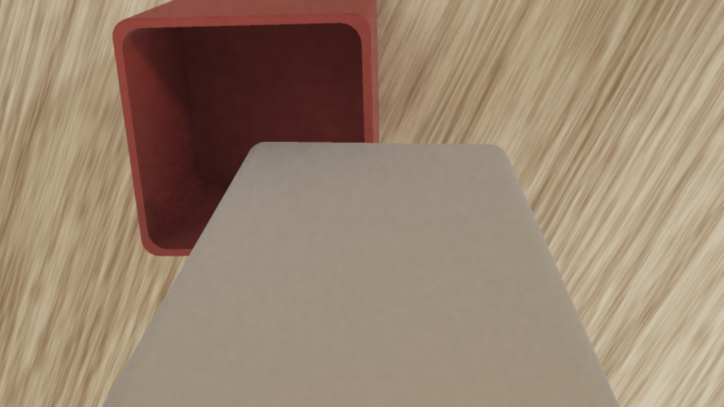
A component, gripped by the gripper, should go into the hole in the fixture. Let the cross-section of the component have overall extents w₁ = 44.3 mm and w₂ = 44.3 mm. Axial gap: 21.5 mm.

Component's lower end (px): (376, 261)
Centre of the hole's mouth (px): (249, 142)
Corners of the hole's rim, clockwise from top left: (119, 28), (361, 22), (367, 246), (150, 249)
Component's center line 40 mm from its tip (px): (370, 395)
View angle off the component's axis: 26°
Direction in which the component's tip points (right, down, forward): [0.04, -0.37, 0.93]
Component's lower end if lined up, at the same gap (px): (228, 177)
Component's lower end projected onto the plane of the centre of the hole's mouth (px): (378, 217)
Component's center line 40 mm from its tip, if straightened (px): (372, 390)

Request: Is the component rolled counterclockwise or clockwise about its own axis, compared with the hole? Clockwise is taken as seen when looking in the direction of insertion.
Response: Clockwise

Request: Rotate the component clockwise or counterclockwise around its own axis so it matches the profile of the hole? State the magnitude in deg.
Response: Counterclockwise, 2°

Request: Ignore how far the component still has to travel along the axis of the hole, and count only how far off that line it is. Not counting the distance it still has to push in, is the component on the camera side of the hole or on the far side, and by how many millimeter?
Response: On the far side, 8.1 mm.

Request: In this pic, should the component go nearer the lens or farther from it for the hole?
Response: Nearer

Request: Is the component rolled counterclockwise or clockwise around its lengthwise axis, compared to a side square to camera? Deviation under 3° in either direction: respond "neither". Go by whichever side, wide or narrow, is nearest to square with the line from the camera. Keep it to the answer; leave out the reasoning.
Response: neither

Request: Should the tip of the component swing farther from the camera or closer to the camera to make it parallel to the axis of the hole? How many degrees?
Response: Farther, 1°

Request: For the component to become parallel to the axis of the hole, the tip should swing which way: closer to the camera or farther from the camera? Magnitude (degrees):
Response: Farther, 1°

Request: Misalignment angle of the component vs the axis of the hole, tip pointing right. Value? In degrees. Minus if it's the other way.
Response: 0
